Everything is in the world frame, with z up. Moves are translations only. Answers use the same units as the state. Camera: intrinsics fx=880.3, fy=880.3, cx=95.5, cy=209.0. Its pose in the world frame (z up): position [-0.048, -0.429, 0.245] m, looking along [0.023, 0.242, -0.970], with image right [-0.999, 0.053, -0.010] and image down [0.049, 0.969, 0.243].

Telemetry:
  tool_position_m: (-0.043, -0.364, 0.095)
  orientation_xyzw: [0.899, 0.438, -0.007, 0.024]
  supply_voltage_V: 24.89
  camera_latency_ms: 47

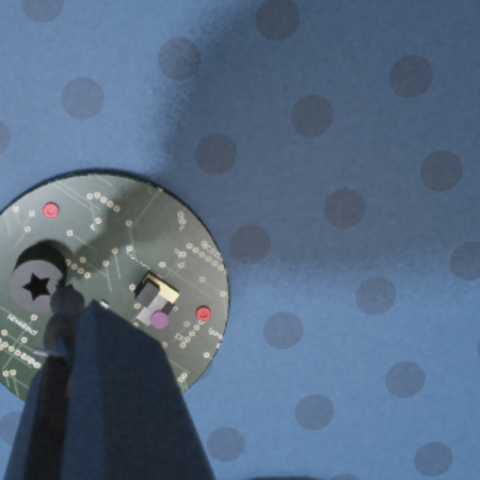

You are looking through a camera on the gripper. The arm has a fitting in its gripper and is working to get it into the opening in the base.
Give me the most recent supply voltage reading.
24.89 V
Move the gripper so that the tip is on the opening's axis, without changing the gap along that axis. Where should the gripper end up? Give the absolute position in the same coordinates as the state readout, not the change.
(-0.036, -0.366, 0.095)
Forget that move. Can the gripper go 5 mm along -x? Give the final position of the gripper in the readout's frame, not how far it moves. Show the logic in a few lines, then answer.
Now at (-0.043, -0.364, 0.095)
Move by (-0.005, 0.000, 0.000)
x: -0.043 - 0.005 = -0.048
y: -0.364 + 0.000 = -0.364
z: 0.095 + 0.000 = 0.095
Answer: (-0.048, -0.364, 0.095)
